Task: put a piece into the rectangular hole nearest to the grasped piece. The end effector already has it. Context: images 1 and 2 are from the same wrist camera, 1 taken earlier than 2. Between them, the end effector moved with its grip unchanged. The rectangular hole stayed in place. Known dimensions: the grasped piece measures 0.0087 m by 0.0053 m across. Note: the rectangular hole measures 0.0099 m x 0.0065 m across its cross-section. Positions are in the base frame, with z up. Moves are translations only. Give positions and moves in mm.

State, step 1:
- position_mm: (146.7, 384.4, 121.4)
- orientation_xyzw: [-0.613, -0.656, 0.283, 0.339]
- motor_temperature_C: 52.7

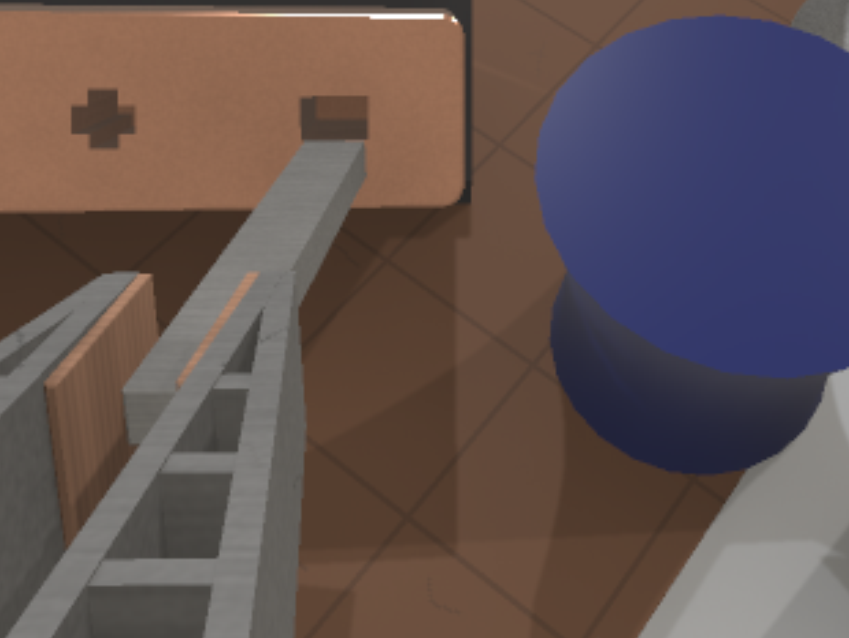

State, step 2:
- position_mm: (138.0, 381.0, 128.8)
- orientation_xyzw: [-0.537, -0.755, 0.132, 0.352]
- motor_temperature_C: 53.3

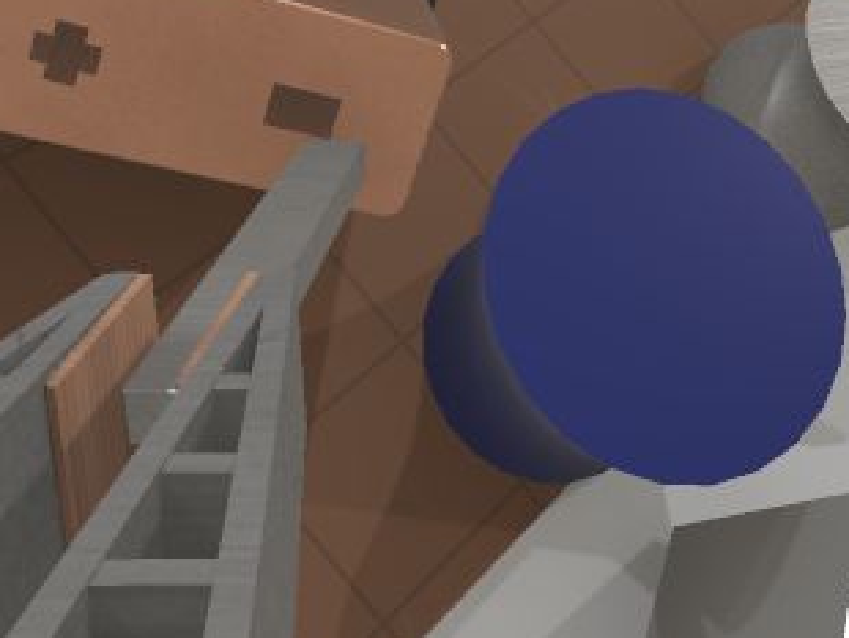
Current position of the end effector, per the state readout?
(138.0, 381.0, 128.8)
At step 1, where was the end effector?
(146.7, 384.4, 121.4)
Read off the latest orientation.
[-0.537, -0.755, 0.132, 0.352]
